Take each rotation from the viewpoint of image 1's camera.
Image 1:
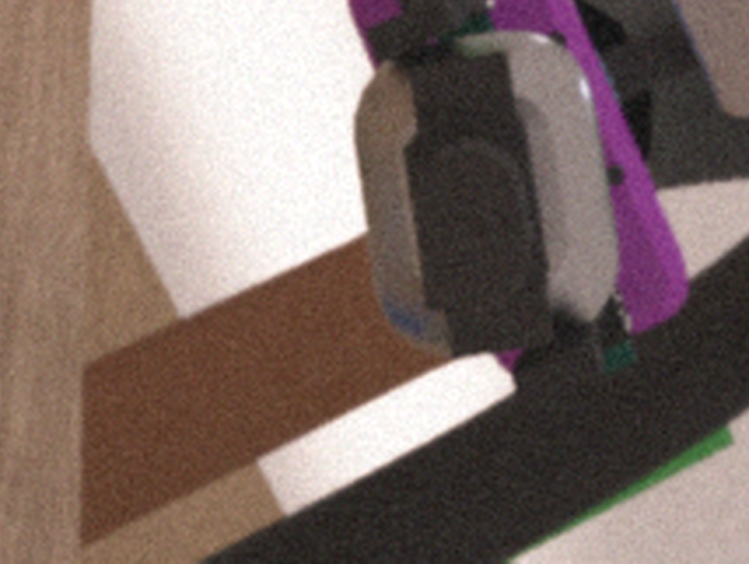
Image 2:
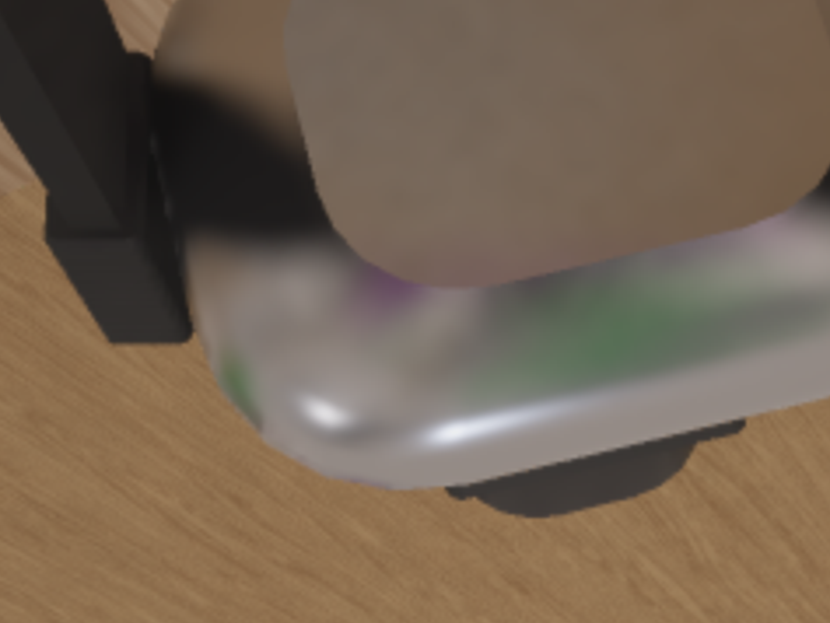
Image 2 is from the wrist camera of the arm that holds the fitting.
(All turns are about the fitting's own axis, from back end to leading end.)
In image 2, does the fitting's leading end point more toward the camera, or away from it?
Away

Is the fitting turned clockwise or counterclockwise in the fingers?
Clockwise

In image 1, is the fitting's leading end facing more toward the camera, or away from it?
Toward
